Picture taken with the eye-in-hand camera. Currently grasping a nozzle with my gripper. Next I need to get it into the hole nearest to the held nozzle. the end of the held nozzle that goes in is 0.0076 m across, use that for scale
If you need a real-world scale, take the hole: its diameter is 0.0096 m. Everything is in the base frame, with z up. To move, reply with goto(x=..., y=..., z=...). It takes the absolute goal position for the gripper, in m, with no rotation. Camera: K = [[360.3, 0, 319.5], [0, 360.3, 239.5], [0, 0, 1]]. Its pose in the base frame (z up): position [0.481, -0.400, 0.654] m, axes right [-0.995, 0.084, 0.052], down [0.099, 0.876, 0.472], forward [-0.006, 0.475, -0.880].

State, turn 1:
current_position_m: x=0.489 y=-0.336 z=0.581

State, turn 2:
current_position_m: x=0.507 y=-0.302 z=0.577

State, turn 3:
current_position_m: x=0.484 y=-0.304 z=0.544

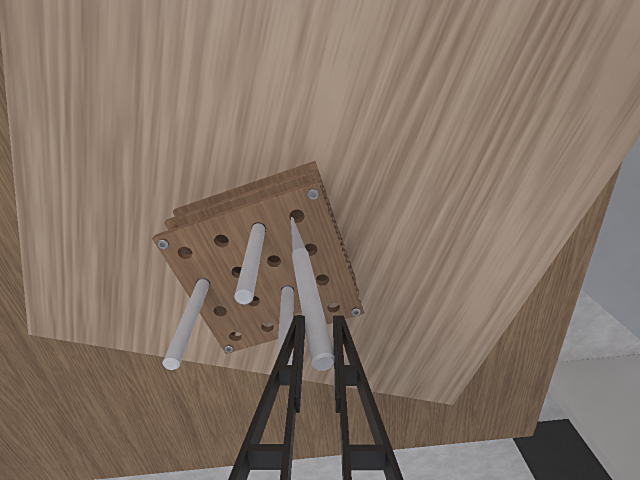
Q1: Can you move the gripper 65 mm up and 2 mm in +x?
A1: goto(x=0.486, y=-0.304, z=0.609)
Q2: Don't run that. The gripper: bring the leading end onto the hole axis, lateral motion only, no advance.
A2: goto(x=0.481, y=-0.302, z=0.544)
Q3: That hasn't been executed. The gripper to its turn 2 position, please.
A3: goto(x=0.507, y=-0.302, z=0.577)
